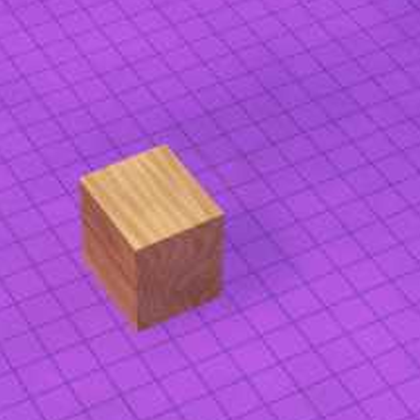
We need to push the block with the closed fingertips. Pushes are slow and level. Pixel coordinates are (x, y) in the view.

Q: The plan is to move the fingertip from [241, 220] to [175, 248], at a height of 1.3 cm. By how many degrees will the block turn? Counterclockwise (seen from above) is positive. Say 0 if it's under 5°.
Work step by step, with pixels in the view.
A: In the view, it goes mostly left.
The center of mass is at [151, 237]. Projected to the push's height, it's at [151, 258].
The push's line passes through the center of mass.
Pushing left, through the center of mass, slides it with almost no turn.
Answer: 0
